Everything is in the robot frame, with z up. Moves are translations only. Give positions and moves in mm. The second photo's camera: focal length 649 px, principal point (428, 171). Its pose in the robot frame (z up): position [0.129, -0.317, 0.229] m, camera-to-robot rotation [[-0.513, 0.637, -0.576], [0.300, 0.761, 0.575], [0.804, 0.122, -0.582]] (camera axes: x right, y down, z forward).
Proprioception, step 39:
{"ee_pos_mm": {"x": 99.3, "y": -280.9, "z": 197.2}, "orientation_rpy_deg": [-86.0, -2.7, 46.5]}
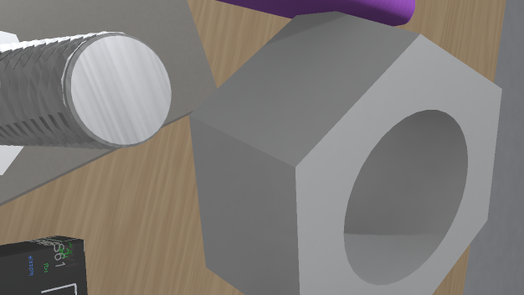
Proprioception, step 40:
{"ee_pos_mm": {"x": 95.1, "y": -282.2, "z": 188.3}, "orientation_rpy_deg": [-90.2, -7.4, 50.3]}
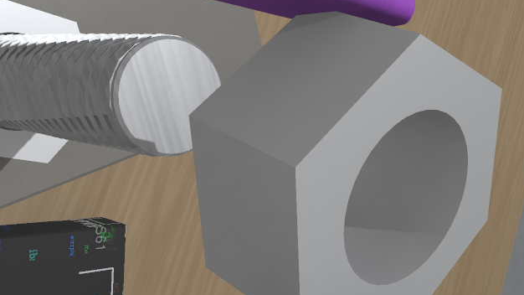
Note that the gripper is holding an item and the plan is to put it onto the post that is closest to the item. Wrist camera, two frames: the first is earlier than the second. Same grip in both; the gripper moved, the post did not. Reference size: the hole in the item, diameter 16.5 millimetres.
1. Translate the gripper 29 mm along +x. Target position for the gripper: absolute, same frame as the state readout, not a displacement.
{"x": 124.1, "y": -282.2, "z": 188.3}

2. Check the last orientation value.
[-90.2, -7.4, 50.3]
